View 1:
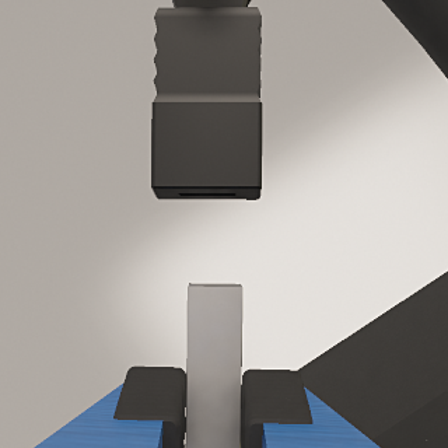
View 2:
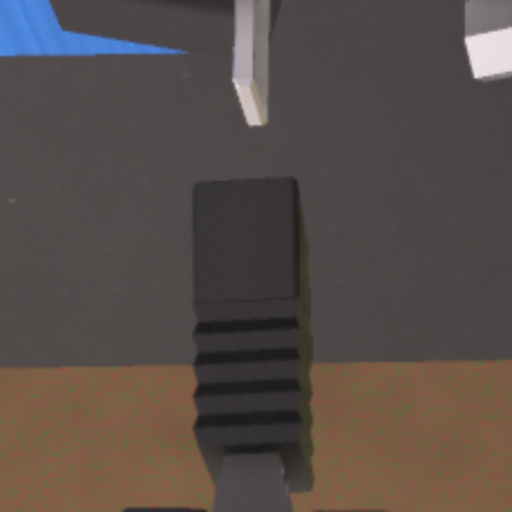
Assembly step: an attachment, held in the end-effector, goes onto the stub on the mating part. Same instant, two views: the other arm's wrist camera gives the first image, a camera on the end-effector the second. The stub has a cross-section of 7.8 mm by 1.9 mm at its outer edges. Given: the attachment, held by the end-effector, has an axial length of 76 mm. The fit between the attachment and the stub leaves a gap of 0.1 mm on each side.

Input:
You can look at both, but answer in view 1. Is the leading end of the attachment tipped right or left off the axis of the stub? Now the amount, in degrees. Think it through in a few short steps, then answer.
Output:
Leading end at (207, 194)
20 mm back along its center line: (208, 49)
If it were straight, that would be at (209, 48)
The difference has a component of 0.5 px left
At about 7.17 px/mm, that's 0.5 / 7.17 = 0.1 mm
Its tail end leans asin(0.1 / 20) = 0° that way
=> 0°
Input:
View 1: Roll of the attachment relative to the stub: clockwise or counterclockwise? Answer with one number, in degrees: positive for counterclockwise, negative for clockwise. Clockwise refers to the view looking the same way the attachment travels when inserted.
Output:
-4
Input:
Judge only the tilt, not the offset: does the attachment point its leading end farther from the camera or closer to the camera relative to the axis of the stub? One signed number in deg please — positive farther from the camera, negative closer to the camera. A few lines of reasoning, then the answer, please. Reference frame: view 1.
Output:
Leading end at (207, 194)
20 mm back along its center line: (208, 49)
If it were straight, that would be at (209, 48)
The difference has a component of 1.3 px farther from the camera
At about 2.07 px/mm, that's 1.3 / 2.07 = 0.6 mm
Its tail end leans asin(0.6 / 20) = 2° that way, so its leading end points closer to the camera
=> -2
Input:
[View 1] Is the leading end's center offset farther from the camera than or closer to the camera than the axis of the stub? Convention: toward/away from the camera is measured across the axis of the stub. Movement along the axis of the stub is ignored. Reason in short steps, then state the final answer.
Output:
View 1: leading end at (207, 194), stub at (215, 283)
View 2: leading end at (253, 219), stub at (250, 106)
Let g be the gap along the axis, d the offset away from view 1's camera, and s the offset to the right in view 1
s ≈ -1.3 mm
In view 1 it looks 12.4 mm out along the axis: 1.0 g - 0.06 d = 12.4
In view 2 it looks 0.5 mm across the axis (right is positive): 0.99 d + 0.15 s = 0.5
Solving: g = 12.4 mm, d = 0.7 mm
=> farther
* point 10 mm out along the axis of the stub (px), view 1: (216, 211)
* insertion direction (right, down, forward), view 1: [-0.01, 1.00, 0.08]
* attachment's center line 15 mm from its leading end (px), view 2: (255, 371)
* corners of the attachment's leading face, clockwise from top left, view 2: (191, 181), (297, 174), (309, 254), (213, 259)
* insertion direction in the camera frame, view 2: [0.02, -0.97, 0.26]
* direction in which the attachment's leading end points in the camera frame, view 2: [-0.01, -0.96, 0.27]
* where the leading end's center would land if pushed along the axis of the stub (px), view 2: (255, 98)
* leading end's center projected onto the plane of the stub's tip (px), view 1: (206, 283)
